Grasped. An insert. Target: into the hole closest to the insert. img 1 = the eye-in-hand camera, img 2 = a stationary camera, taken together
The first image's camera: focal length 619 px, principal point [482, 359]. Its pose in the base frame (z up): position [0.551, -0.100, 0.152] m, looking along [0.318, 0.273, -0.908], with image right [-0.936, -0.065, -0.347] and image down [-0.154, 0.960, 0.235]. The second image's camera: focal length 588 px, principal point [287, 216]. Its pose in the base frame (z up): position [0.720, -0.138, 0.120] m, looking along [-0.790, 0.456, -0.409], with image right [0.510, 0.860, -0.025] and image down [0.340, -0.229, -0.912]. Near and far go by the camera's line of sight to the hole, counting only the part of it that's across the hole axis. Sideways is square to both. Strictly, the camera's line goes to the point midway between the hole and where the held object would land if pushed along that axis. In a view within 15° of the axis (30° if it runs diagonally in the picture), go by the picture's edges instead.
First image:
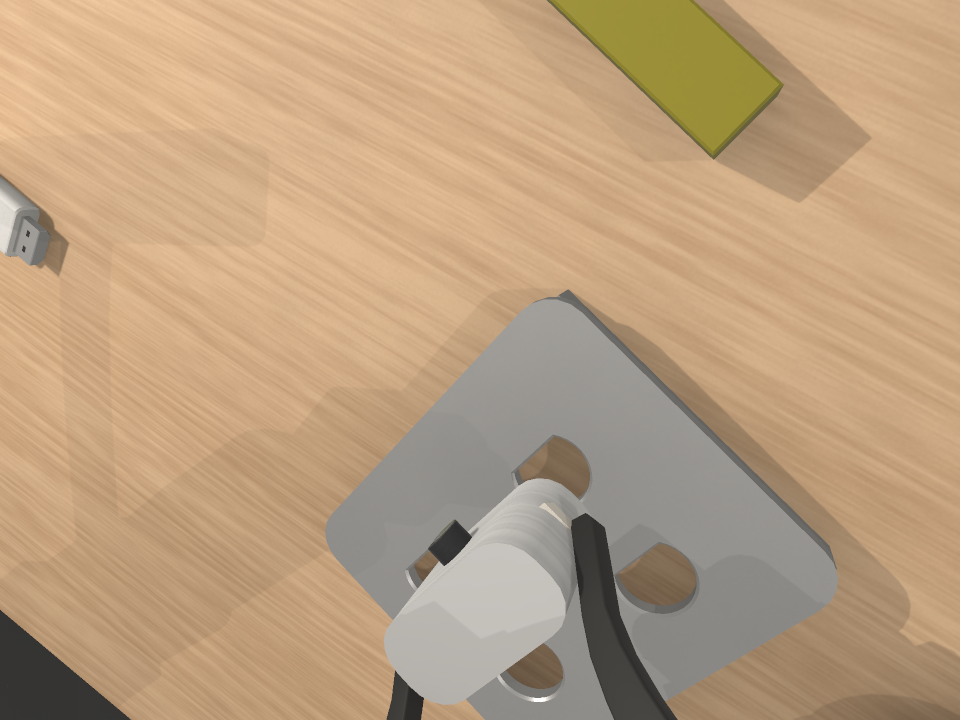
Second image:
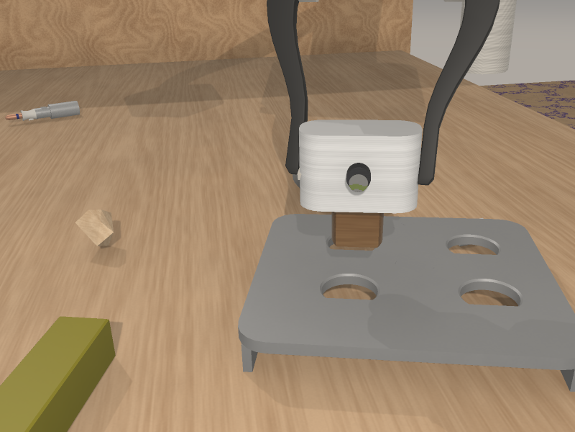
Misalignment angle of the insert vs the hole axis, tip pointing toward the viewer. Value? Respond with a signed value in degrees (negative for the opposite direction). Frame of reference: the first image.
0
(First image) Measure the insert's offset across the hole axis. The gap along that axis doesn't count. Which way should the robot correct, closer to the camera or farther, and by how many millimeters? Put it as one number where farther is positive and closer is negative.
-2.6 mm
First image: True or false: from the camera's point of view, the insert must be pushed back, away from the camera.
False
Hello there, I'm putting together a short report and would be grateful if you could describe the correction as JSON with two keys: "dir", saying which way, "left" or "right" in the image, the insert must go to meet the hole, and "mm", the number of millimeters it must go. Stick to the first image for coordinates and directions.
{"dir": "left", "mm": 1.7}
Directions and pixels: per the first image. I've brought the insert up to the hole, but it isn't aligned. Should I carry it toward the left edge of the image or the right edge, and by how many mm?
The left edge, 1.7 mm
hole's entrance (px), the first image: [550, 473]
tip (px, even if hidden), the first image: [532, 518]
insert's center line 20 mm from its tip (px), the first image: [504, 566]
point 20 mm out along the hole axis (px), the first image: [527, 510]
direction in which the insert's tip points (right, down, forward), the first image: [0.35, -0.23, 0.91]
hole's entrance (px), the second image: [349, 288]
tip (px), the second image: [356, 240]
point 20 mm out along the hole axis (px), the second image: [350, 236]
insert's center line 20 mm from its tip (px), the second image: [358, 185]
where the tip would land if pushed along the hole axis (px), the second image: [355, 285]
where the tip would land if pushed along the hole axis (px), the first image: [551, 485]
